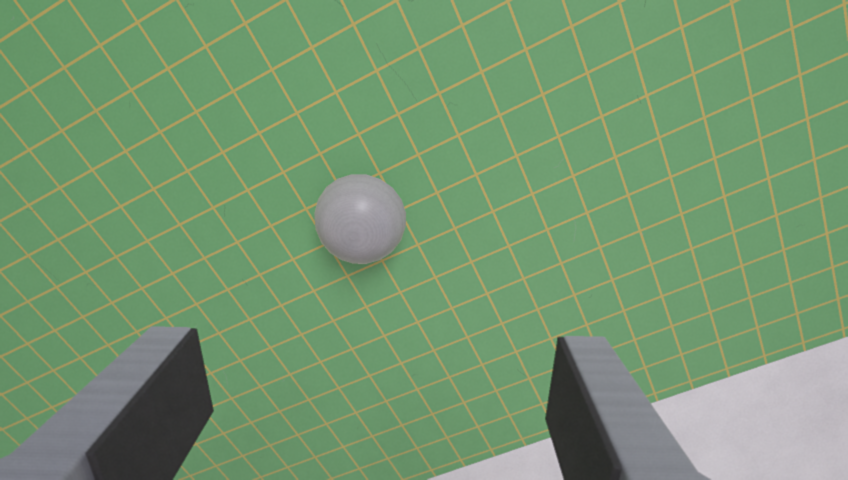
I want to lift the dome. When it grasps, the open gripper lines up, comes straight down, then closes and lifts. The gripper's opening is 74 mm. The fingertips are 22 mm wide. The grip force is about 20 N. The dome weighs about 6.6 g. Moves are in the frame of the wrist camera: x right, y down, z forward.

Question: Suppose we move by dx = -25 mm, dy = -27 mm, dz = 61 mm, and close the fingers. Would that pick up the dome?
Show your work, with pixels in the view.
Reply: Open fingertips: (217, 242) and (430, 246)
Their height above the table: 20 mm
Way in: clear.
Between the pads: nothing. They close 2 mm short of it.
Answer: No.

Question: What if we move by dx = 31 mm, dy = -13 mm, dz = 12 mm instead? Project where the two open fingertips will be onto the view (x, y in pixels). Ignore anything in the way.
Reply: (360, 302) and (667, 309)

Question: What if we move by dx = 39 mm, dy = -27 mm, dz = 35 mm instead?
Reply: (396, 243) and (651, 249)

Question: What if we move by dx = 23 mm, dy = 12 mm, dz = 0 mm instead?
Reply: (312, 425) and (657, 434)

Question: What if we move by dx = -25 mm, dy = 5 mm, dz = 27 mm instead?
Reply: (163, 362) and (433, 368)

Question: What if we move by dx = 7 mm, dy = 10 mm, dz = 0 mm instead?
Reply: (240, 419) and (584, 427)

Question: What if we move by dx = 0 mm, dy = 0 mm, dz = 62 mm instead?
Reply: (289, 320) and (502, 325)

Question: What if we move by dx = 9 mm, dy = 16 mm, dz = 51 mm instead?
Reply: (307, 375) and (534, 380)
